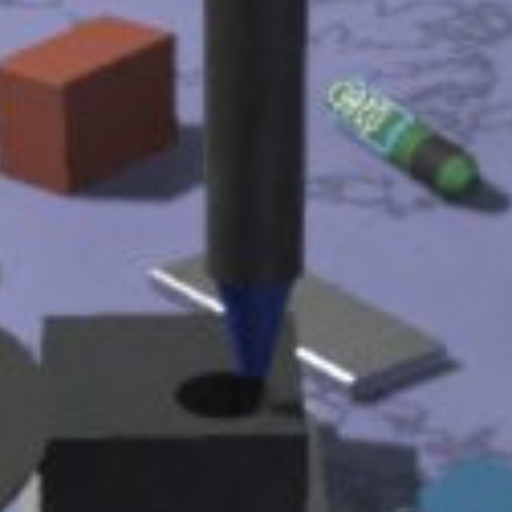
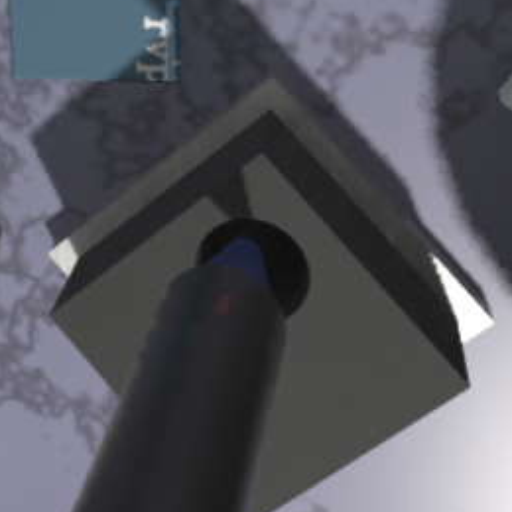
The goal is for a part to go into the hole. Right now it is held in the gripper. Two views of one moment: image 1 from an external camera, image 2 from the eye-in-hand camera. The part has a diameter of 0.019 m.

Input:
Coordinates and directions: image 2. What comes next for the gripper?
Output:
Tilt the part's tail end 4° to the right and 3° toward the viewer, pivoting on its leading end. Shift the part 1 mm to the right and 7 mm away from the viewer. Then slide it straight in.
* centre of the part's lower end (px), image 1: (254, 404)
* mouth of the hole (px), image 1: (225, 395)
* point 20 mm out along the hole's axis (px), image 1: (224, 301)
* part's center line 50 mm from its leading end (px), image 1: (255, 154)
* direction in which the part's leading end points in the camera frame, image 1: [-0.01, 0.89, 0.45]
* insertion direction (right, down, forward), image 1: [0.00, 0.85, 0.52]
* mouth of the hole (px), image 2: (251, 272)
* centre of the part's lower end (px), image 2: (250, 234)
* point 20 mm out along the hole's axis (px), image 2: (240, 333)
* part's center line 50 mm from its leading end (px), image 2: (191, 418)
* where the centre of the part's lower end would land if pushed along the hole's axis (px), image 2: (251, 233)
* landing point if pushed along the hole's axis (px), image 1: (254, 405)
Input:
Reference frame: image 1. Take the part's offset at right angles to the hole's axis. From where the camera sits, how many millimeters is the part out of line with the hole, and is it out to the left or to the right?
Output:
6 mm, to the right
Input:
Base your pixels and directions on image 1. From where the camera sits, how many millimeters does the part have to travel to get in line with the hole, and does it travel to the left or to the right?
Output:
6 mm, to the left
